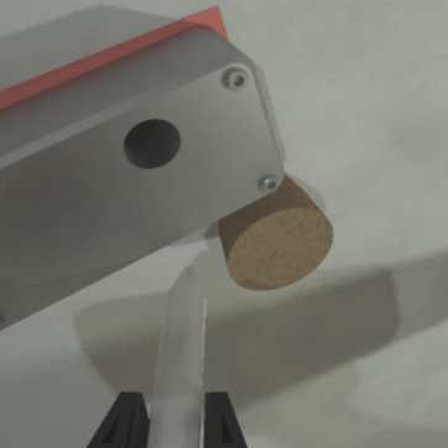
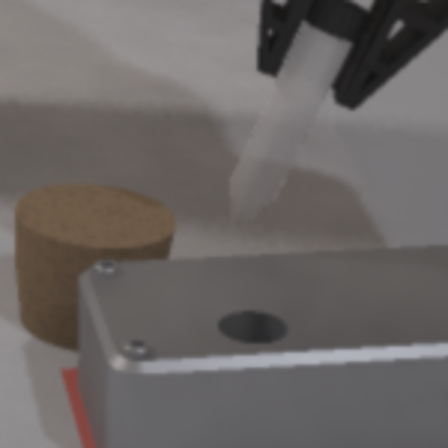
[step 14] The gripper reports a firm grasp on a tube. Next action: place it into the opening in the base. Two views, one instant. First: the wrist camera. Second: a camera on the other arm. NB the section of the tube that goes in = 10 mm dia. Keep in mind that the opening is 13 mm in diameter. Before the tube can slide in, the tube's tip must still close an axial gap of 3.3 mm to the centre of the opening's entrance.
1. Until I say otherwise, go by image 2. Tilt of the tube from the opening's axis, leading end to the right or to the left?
Left
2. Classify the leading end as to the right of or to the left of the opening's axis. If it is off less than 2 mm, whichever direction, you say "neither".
Left
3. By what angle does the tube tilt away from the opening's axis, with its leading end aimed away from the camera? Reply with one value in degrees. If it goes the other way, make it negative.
-5
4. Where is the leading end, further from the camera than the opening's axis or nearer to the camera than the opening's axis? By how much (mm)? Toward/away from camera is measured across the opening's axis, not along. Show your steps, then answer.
Image 2: leading end at (236, 224), opening at (252, 327)
Image 1: leading end at (188, 268), opening at (152, 144)
Let g be the gap along the axis, d the offset away from image 2's camera, and s the offset to the right in image 2
s ≈ -4.4 mm
In image 2 it looks 21.0 mm out along the axis: 0.88 g + 0.47 d = 21.0
In image 1 it looks 34.5 mm out along the axis: 0.54 g + 0.82 d - 0.18 s = 34.5
Solving: g = 2.9 mm, d = 39.2 mm
Answer: 39.2 mm further
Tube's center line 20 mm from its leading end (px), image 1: (182, 343)
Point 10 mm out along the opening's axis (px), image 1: (162, 168)
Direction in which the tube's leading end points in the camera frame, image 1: [0.00, -0.58, 0.82]
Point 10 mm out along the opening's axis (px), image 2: (256, 278)
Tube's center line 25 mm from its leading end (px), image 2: (287, 117)
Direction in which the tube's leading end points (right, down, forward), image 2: [-0.35, 0.86, 0.37]
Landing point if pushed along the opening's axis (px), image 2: (235, 238)
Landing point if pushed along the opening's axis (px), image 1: (185, 260)
